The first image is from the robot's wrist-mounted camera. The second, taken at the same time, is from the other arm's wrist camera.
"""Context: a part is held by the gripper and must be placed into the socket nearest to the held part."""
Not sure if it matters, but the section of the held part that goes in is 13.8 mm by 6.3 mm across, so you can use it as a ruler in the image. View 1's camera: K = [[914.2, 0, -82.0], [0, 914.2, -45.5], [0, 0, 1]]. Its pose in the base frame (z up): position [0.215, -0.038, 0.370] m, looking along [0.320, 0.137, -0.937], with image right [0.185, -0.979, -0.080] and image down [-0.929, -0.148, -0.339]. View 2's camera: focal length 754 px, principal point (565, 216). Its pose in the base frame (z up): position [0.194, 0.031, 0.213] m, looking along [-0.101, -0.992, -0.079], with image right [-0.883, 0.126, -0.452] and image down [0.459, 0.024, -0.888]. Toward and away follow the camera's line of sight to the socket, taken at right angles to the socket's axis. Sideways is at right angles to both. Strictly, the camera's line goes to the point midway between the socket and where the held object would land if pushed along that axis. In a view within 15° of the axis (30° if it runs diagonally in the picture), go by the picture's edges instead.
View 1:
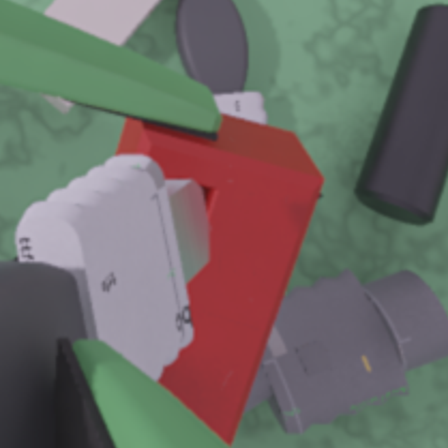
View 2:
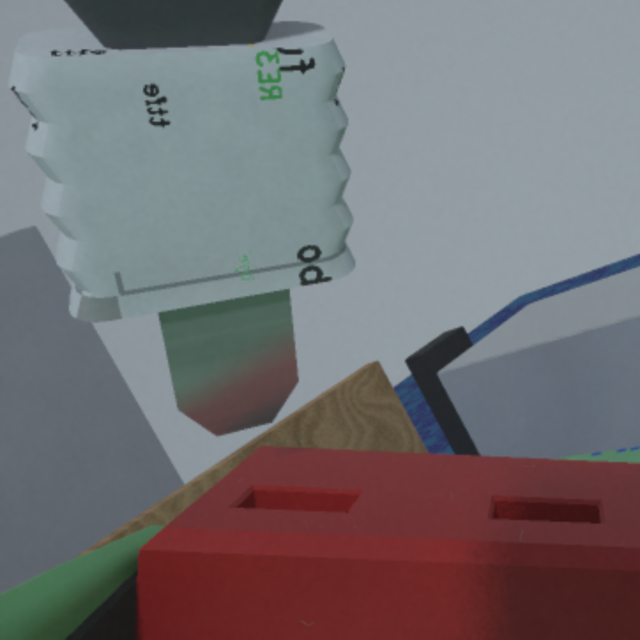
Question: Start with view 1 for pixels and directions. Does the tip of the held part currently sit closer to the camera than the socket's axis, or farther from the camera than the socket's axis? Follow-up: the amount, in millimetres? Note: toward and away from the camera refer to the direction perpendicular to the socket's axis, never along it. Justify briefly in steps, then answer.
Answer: View 1: tip at (197, 208), socket at (186, 219)
View 2: tip at (243, 421), socket at (298, 498)
Let g be the gap along the axis, d the offset away from view 1's camera, and s the offset to the right in view 1
s ≈ 2.4 mm
In view 1 it looks -1.6 mm out along the axis: 0.44 g + 0.9 d - 0.01 s = -1.6
In view 2 it looks 9.9 mm out along the axis: 0.93 g + 0.08 d + 0.35 s = 9.9
Solving: g = 10.3 mm, d = -6.8 mm
Final answer: 6.8 mm closer
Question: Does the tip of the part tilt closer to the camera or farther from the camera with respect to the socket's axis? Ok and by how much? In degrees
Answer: 13° farther
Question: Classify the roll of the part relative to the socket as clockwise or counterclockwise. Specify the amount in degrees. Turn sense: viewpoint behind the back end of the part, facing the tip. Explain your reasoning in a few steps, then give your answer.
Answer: Across its tip, its midline runs from (193, 189) to (200, 226)
Matched to the socket, that would run from (202, 191) to (191, 224)
So it's rolled about 28° counterclockwise
Final answer: 28° counterclockwise
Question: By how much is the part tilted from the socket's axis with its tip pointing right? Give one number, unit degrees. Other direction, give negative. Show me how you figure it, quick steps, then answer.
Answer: Tip at (197, 208)
50 mm back along its center line: (64, 320)
If it were straight, that would be at (252, 389)
The difference has a component of 164.5 px left
At about 7.98 px/mm, that's 164.5 / 7.98 = 20.6 mm
Its back end leans asin(20.6 / 50) = 24° that way, so its tip points right
Final answer: 24
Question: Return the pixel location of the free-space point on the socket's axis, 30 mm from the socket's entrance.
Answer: (210, 307)
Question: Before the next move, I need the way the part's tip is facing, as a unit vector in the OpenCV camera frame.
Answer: [0.59, -0.07, 0.80]
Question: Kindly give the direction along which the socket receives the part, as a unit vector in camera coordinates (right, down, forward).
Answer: [0.16, -0.17, 0.97]
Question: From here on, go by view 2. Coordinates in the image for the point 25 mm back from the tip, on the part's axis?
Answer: (218, 258)
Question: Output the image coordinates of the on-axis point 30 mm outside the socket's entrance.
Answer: (308, 272)
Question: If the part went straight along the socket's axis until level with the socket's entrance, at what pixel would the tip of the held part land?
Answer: (239, 500)
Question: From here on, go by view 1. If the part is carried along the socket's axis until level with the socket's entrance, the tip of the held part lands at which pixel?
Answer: (189, 183)
